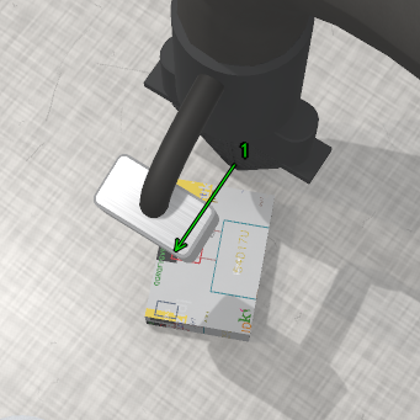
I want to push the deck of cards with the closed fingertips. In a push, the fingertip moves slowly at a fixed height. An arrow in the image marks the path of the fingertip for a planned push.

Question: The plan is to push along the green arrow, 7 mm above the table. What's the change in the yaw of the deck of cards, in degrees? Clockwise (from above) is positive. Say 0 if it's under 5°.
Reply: -21
